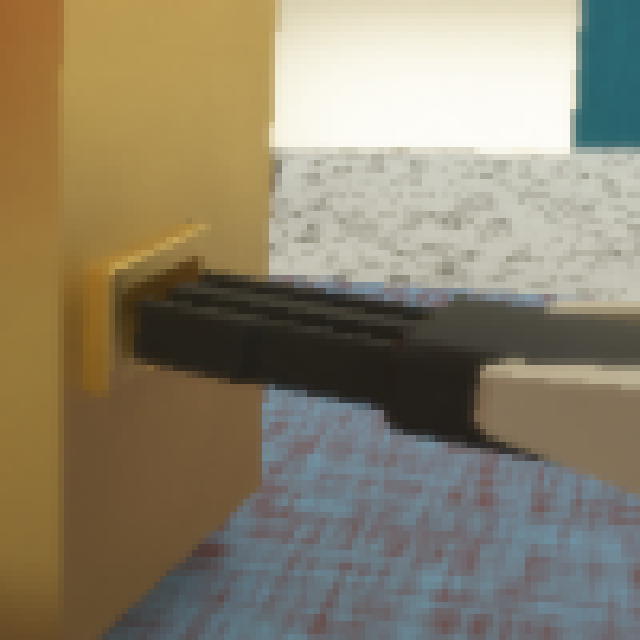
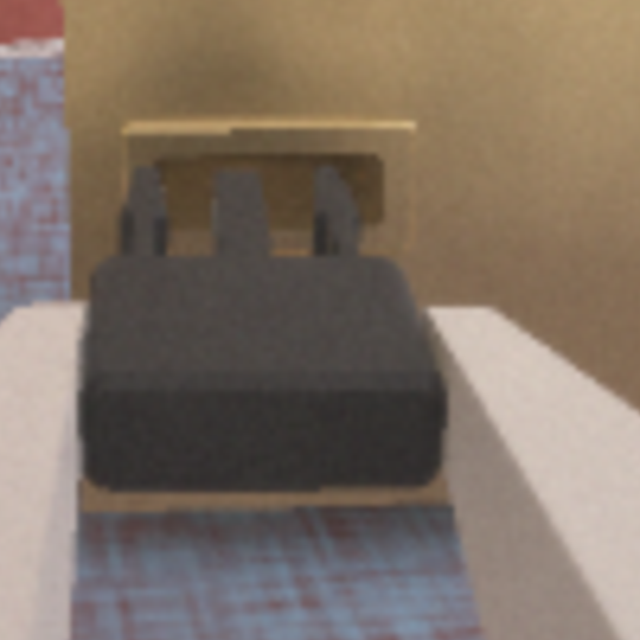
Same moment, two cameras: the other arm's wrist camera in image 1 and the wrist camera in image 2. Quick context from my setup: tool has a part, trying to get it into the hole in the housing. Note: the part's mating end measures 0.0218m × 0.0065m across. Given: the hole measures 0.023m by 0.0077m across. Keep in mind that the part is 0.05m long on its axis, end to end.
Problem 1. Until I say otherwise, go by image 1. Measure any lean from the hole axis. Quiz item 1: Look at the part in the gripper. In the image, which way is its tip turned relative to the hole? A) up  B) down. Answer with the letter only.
A

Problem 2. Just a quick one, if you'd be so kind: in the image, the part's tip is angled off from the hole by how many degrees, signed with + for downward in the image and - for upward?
-3°

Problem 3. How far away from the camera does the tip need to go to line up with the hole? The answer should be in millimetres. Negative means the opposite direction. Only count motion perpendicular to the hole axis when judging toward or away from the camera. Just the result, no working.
3.4

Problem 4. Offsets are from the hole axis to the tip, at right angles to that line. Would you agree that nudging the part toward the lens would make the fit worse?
Yes

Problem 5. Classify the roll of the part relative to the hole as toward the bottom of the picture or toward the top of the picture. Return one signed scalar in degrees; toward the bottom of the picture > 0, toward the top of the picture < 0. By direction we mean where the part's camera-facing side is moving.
-1

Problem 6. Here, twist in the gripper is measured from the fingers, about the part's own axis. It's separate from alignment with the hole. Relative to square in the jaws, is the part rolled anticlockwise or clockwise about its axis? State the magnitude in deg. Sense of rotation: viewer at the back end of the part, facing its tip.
0 degrees

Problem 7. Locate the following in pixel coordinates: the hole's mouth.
(162, 305)

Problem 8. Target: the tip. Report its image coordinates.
(172, 313)

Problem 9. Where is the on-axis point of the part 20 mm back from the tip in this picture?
(353, 346)

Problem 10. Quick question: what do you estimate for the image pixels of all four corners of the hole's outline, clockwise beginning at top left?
(121, 292), (201, 252), (199, 317), (120, 364)

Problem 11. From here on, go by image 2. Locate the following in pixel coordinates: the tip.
(235, 198)

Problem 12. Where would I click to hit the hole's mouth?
(269, 192)

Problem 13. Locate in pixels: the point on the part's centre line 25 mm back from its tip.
(247, 297)

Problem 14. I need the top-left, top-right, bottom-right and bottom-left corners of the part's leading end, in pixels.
(134, 166), (336, 167), (334, 230), (134, 229)

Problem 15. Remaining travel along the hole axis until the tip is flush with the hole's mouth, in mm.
2.5 mm

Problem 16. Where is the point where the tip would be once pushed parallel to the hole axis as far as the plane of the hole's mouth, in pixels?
(234, 191)

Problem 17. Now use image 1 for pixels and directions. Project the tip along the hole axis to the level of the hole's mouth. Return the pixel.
(150, 311)
